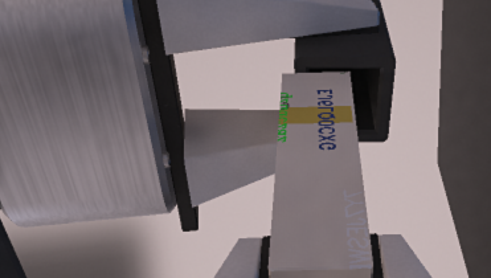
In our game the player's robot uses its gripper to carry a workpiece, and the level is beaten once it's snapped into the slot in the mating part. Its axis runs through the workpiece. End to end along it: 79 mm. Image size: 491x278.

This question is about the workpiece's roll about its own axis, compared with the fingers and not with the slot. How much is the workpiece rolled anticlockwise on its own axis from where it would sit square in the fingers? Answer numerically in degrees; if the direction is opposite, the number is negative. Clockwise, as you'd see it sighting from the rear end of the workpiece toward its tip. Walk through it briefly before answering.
Across its tip, its midline runs from (285, 103) to (347, 101)
Square in the fingers, that would run from (285, 103) to (347, 101)
So it's rolled about 0°
=> 0

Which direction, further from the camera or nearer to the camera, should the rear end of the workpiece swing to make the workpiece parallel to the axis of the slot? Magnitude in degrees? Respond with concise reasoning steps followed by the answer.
If it were straight, the workpiece would be seen about 29° from end-on
It's seen about 29° from end-on
Its rear end leans 29 - 29 = 0°
=> 0°

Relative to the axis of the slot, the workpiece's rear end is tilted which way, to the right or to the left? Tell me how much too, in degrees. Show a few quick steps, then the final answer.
Tip at (316, 102)
50 mm back along its center line: (319, 209)
If it were straight, that would be at (319, 209)
The difference has a component of 0.0 px to the left
At about 4.34 px/mm, that's 0.0 / 4.34 = 0.0 mm
Its rear end leans asin(0.0 / 50) = 0° that way
=> 0°

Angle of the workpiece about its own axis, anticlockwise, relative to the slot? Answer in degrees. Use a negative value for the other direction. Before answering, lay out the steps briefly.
Across its tip, its midline runs from (285, 103) to (347, 101)
Matched to the slot, that would run from (285, 102) to (347, 102)
So it's rolled about 2° anticlockwise
=> +2
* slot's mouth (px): (343, 101)
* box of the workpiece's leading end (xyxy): [283, 72, 348, 129]
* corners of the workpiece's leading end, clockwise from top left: (283, 74), (348, 72), (347, 128), (287, 129)
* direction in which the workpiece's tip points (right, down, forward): [-0.01, -0.66, 0.75]
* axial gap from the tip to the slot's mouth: 0.1 mm
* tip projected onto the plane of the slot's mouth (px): (316, 101)
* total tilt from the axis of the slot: 0°
